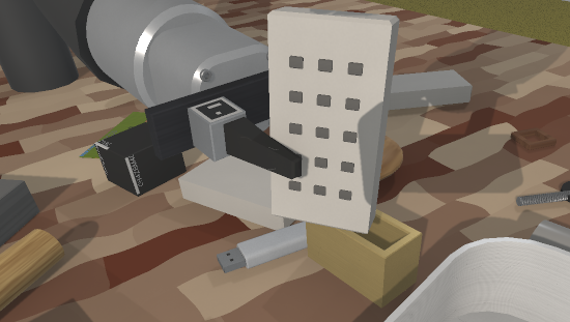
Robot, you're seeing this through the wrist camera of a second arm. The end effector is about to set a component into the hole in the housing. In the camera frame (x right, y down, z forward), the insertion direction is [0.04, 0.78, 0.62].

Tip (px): (323, 217)
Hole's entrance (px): (360, 220)
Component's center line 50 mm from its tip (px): (329, 103)
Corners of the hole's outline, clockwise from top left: (317, 209), (341, 196), (408, 232), (384, 249)
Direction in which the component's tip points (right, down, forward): [-0.04, 0.83, 0.55]
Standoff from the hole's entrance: 13.5 mm
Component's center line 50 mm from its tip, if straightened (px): (319, 107)
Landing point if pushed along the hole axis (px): (324, 241)
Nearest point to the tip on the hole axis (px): (361, 196)
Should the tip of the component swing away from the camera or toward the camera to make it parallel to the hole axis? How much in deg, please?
Away, 5°
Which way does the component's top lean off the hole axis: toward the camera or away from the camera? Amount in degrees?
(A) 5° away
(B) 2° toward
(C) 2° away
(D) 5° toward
A
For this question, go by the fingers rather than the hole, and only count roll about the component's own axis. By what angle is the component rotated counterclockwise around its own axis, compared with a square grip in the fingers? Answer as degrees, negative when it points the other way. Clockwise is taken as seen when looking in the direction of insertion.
30
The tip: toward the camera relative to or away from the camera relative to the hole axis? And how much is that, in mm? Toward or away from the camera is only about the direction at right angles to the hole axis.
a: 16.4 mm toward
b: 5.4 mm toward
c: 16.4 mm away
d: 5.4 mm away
a
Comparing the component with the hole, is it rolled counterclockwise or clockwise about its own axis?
Counterclockwise
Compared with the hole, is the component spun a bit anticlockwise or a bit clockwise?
anticlockwise
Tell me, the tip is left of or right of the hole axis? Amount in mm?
Left, 17.0 mm
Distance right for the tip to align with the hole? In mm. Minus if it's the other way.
17.0
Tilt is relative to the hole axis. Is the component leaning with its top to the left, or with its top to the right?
Top to the right
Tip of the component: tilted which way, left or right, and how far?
4° to the left
